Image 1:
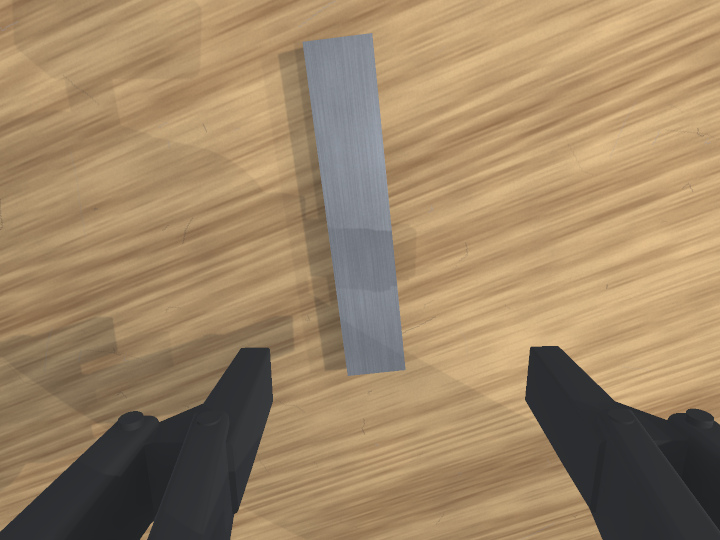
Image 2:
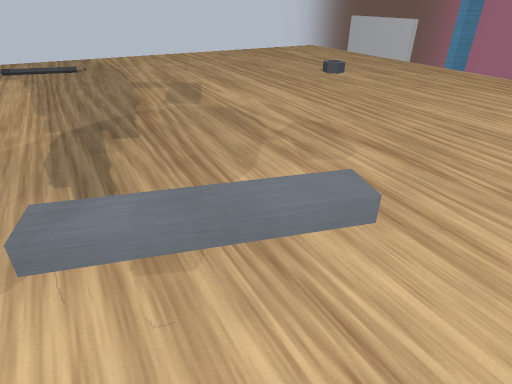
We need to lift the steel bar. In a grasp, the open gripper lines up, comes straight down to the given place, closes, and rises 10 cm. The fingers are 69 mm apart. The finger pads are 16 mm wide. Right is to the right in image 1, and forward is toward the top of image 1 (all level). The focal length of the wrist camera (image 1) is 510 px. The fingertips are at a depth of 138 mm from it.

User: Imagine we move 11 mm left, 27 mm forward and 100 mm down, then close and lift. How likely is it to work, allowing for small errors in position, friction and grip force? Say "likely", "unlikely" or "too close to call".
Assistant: likely

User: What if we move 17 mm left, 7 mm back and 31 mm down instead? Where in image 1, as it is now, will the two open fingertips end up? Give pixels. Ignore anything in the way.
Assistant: (235, 350) and (443, 349)

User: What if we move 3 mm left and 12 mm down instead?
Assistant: (268, 354) and (504, 353)

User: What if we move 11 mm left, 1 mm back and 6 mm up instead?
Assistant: (224, 388) and (490, 387)

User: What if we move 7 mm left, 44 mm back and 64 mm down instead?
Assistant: (286, 396) and (453, 395)
